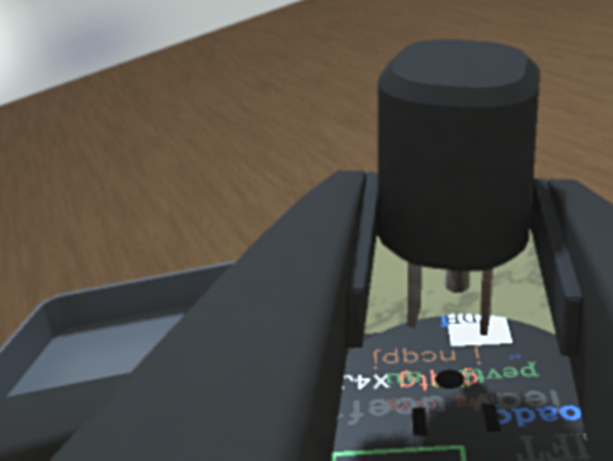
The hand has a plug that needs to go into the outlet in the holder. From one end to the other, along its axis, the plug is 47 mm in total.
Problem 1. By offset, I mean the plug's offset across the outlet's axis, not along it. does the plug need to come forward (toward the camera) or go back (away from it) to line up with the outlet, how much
forward, 6 mm
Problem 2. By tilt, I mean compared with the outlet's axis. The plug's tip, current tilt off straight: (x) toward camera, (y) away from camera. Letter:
y
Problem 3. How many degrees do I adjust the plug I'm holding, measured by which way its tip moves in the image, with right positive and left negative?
2°
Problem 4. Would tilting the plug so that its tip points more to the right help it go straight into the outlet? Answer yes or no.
yes
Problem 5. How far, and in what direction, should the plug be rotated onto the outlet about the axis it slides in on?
13 degrees counterclockwise
